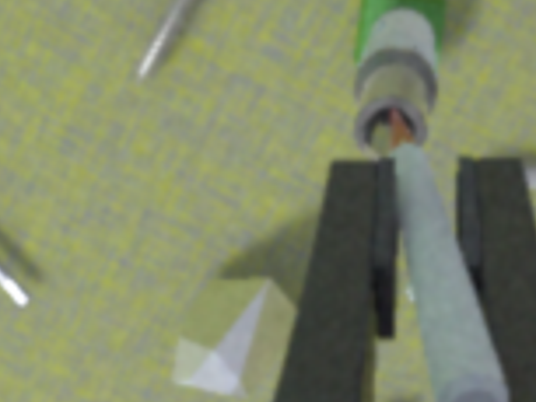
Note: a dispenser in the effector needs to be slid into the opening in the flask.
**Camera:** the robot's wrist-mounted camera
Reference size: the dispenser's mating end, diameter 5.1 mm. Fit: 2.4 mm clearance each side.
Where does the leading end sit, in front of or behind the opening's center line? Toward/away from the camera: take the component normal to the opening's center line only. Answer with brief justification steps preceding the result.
Leading end at [393, 110], opening at [389, 132]
Gap along the axis ≈ 0.2 mm
Pushed straight in, it lands at [393, 110]
Its miss has a component of 22.3 px toward the viewer
Scale that way ≈ 5.17 px/mm
Offset = 22.3 / 5.17 = 4.3 mm
So: in front
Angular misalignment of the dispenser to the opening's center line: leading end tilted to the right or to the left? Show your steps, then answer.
Leading end at [393, 110]
50 mm back along its center line: [423, 220]
If it were straight, that would be at [379, 217]
The difference has a component of 44.0 px to the right
At about 8.01 px/mm, that's 44.0 / 8.01 = 5.5 mm
Its tail end leans asin(5.5 / 50) = 6° that way, so its leading end points to the left
So: left
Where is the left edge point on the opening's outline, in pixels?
[363, 128]
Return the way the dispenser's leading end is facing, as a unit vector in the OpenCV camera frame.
[-0.05, -0.22, 0.98]
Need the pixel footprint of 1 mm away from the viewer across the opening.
5.1
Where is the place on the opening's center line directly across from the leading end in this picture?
[389, 132]
